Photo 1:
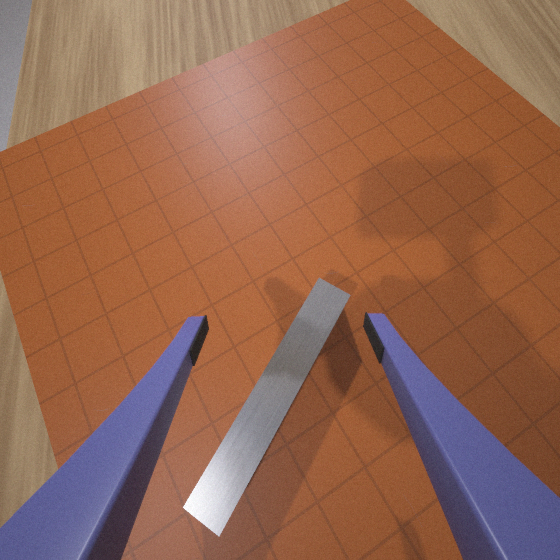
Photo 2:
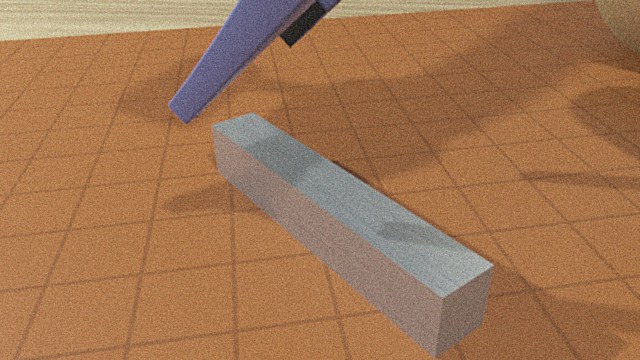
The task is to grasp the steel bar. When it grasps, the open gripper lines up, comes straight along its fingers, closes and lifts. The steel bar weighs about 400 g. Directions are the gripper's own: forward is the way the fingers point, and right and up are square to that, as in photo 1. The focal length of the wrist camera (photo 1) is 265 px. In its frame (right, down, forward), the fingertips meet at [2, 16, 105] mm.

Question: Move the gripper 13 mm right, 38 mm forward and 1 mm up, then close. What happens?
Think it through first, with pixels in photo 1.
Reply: Open fingertips: [250, 275] and [369, 272]
Their height above the table: 29 mm
Way in: clear.
Between the pads: nothing. They close 6 mm to the side of it.
Answer: The fingers miss it, and close on air.
